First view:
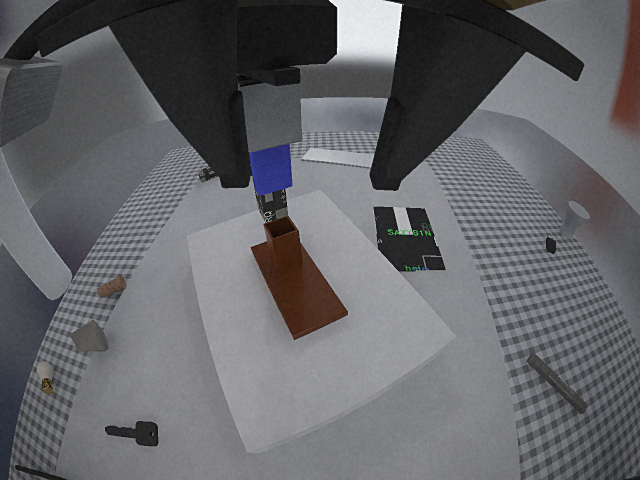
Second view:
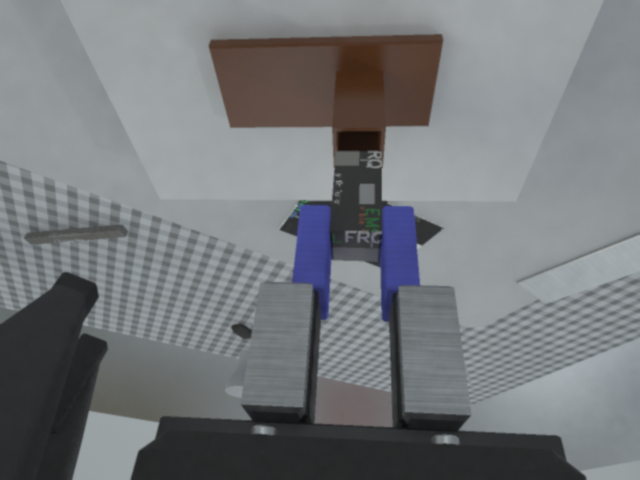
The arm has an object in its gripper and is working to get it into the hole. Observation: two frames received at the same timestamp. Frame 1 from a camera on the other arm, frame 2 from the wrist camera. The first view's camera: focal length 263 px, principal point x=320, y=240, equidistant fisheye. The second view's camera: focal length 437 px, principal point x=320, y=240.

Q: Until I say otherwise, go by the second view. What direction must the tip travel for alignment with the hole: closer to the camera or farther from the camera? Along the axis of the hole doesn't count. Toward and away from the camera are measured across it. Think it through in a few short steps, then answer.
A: The second view: tip at x=358, y=166, hole at x=358, y=148
The first view: tip at x=273, y=213, hole at x=280, y=227
Let g be the gap along the axis, d the offset away from the second view's camera, and s the offset to the right in the second view
s ≈ 0.0 mm
In the second view it looks 6.0 mm out along the axis: 0.65 g + 0.76 d = 6.0
In the first view it looks -3.1 mm across the axis (right is positive): 0.97 d - 0.25 s = -3.1
Solving: g = 13.0 mm, d = -3.2 mm
=> farther
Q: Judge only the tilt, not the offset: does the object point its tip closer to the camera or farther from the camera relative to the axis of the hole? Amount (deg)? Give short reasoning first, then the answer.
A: If it were straight, the object would be seen about 43° from end-on
It's seen about 44° from end-on
Its tail end leans 44 - 43 = 1° farther from the camera, so its tip points closer to the camera
=> closer, 1°
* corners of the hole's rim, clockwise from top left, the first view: x=265, y=224, x=286, y=216, x=295, y=230, x=273, y=238
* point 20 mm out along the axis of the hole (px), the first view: x=276, y=202
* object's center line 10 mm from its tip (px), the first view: x=271, y=200
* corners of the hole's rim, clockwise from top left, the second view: x=336, y=131, x=381, y=130, x=379, y=164, x=337, y=164
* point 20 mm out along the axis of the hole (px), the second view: x=358, y=187
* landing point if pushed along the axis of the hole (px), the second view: x=358, y=141
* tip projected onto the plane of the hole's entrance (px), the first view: x=276, y=228
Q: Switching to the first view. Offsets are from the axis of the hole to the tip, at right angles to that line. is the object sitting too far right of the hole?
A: no
